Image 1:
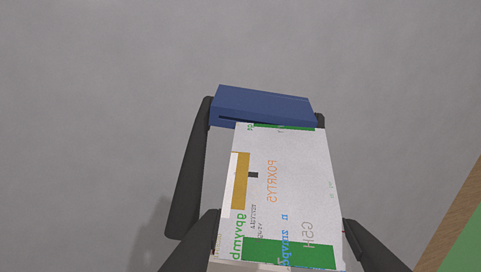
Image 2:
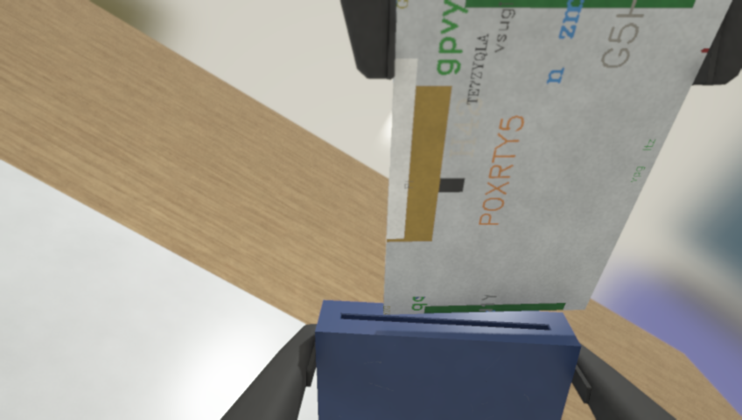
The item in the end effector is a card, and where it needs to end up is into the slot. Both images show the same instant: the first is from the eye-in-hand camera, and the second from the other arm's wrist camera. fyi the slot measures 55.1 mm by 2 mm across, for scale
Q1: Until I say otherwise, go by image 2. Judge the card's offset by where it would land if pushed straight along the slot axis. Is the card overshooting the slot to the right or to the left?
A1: right
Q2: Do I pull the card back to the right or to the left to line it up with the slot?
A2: left
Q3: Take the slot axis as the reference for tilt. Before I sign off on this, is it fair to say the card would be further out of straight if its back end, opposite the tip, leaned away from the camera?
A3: No
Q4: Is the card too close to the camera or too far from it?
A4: Too far
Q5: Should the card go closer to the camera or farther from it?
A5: Closer
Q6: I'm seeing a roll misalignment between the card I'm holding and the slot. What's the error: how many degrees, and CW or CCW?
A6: 6° CCW
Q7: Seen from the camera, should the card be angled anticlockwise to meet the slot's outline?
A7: No
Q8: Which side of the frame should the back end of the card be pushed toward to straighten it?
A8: Left
